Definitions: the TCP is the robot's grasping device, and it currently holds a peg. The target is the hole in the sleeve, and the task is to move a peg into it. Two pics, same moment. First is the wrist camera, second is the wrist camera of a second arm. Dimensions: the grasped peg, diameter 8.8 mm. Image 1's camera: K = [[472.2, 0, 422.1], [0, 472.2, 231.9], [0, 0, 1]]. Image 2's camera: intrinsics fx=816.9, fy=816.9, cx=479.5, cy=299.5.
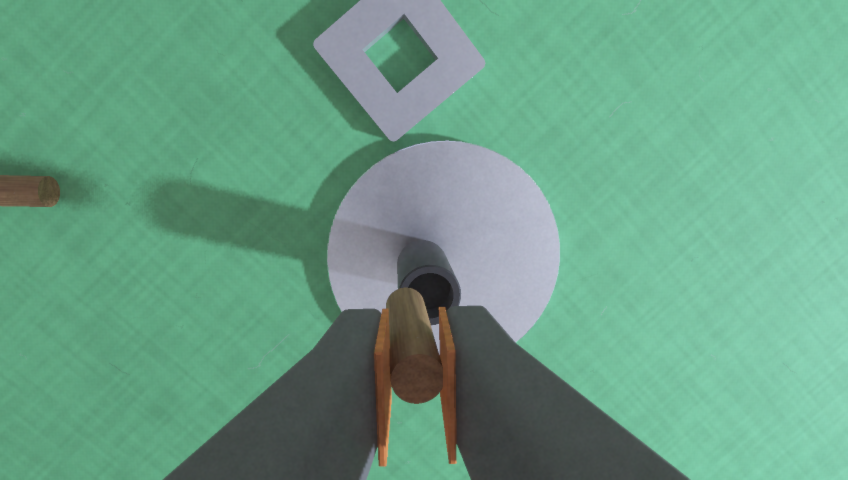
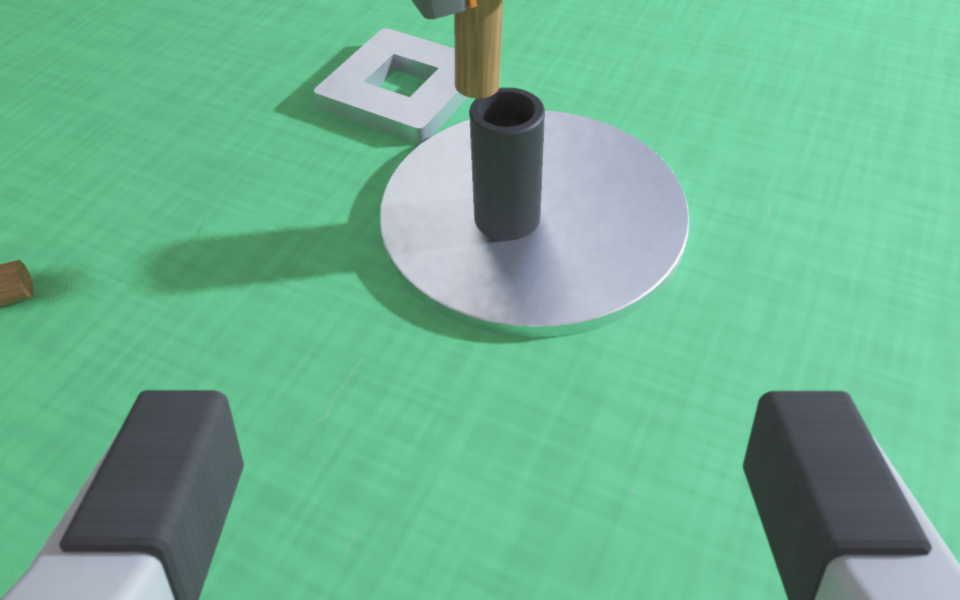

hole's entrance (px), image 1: (429, 295)
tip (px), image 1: (405, 305)
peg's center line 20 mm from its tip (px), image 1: (411, 344)
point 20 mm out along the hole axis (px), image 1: (437, 326)
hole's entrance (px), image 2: (506, 108)
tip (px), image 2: (476, 84)
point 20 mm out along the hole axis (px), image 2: (506, 21)
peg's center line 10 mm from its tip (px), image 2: (477, 40)
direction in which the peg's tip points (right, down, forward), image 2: [-0.02, 0.63, 0.78]
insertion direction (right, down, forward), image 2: [0.03, 0.64, 0.77]
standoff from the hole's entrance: 7.6 mm
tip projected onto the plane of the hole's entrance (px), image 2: (478, 115)
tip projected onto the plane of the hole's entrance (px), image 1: (404, 295)
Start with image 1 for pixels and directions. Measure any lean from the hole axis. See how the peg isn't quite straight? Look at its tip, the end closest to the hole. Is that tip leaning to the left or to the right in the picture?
Left
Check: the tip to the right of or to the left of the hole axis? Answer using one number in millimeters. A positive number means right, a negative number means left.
-6.2
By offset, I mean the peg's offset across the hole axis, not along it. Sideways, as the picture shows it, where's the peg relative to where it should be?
Too far left
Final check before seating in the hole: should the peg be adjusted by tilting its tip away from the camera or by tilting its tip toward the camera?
It should be adjusted by tilting its tip 2° away from the camera.
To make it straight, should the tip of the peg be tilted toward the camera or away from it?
The tip should be tilted 2° away from the camera.
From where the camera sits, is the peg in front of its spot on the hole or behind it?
in front
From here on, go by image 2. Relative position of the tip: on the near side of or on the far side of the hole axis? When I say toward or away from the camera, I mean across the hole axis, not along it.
near side
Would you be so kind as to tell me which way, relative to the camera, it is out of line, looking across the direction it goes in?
Toward the camera
